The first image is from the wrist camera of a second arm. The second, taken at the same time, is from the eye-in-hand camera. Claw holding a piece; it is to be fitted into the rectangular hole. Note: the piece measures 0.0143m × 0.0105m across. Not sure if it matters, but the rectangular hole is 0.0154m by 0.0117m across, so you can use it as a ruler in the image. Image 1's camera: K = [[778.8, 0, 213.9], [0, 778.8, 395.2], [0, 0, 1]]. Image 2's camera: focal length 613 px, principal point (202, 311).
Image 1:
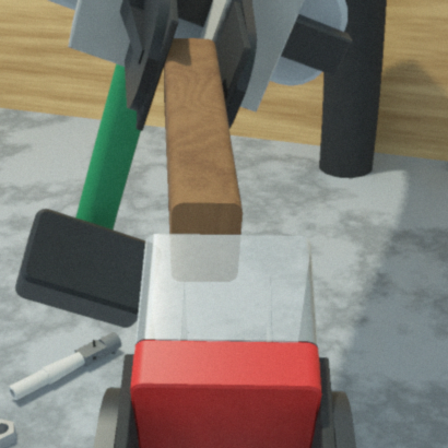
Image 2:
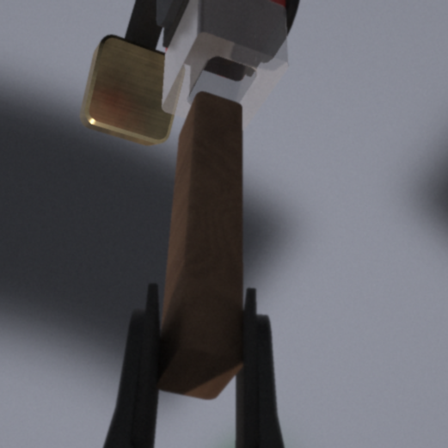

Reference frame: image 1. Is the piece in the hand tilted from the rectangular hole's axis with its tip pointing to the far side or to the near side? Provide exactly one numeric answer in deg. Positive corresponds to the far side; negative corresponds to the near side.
-10
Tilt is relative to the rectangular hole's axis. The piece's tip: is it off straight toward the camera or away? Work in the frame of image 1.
Toward, by 10°.
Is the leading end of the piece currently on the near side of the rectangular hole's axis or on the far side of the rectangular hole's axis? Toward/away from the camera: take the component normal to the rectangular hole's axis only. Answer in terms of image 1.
Far side
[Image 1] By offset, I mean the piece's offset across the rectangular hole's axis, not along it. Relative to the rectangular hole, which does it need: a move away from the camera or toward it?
toward
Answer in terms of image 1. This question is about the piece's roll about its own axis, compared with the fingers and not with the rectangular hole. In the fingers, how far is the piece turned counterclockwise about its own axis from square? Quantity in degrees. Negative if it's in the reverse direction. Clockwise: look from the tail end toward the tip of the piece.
-18
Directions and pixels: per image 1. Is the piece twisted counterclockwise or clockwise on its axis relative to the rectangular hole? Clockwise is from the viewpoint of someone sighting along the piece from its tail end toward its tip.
Counterclockwise
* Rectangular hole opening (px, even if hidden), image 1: (227, 301)
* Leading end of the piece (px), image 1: (206, 244)
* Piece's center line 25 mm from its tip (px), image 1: (198, 162)
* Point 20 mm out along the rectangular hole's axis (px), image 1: (228, 205)
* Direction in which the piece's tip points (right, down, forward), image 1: [0.06, 0.71, -0.70]
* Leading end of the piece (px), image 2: (209, 123)
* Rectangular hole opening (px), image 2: (222, 88)
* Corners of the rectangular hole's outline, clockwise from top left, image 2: (212, 55), (260, 72), (231, 117), (186, 102)
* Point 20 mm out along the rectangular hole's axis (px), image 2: (221, 158)
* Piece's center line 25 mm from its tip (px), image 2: (206, 205)
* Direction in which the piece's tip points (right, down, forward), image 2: [0.04, -0.81, 0.58]
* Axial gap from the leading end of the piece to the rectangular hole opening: 12.7 mm
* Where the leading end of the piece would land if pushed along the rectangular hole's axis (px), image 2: (210, 79)
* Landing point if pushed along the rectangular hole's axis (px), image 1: (203, 307)
